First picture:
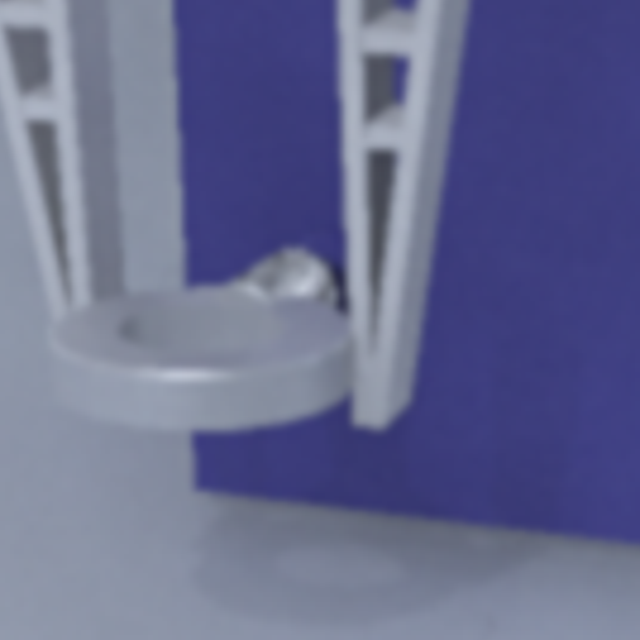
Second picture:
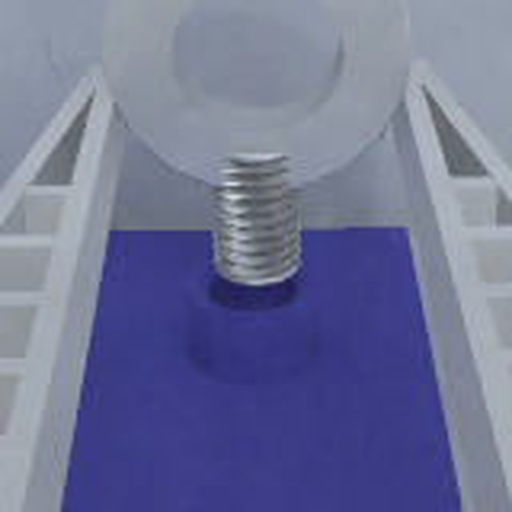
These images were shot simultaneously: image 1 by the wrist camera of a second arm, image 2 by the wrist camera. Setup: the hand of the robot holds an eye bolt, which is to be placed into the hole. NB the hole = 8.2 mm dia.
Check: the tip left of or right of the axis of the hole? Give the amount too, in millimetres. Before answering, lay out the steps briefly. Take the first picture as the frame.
Tip at (299, 290), hole at (318, 309)
Gap along the axis ≈ 3.7 mm
Pushed straight in, it lands at (313, 279)
Its miss has a component of 4.1 px left
Scale that way ≈ 9.95 px/mm
Offset = 4.1 / 9.95 = 0.4 mm
Answer: left, 0.4 mm

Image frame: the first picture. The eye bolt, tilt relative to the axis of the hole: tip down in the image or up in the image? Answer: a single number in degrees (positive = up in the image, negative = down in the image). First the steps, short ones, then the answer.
Tip at (299, 290)
30 mm back along its center line: (162, 382)
If it were straight, that would be at (166, 384)
The difference has a component of 1.7 px up in the image
At about 11.54 px/mm, that's 1.7 / 11.54 = 0.1 mm
Its tail end leans asin(0.1 / 30) = 0° that way
Answer: 0

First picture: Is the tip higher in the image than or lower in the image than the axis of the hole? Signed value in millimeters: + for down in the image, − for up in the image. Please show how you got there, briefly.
Tip at (299, 290), hole at (318, 309)
Gap along the axis ≈ 3.7 mm
Pushed straight in, it lands at (313, 279)
Its miss has a component of 29.5 px up in the image
Scale that way ≈ 10.34 px/mm
Offset = 29.5 / 10.34 = 2.9 mm
Answer: -2.9

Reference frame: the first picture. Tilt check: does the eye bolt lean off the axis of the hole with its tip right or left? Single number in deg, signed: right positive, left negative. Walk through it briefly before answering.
Tip at (299, 290)
30 mm back along its center line: (162, 382)
If it were straight, that would be at (166, 384)
The difference has a component of 4.3 px left
At about 11.09 px/mm, that's 4.3 / 11.09 = 0.4 mm
Its tail end leans asin(0.4 / 30) = 1° that way, so its tip points right
Answer: 1
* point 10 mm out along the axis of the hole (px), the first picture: (279, 338)
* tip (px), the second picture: (256, 264)
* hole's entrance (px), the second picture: (252, 282)
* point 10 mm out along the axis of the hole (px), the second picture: (250, 189)
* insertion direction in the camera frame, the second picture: [0.01, 0.95, 0.31]
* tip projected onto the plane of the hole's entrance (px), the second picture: (257, 298)
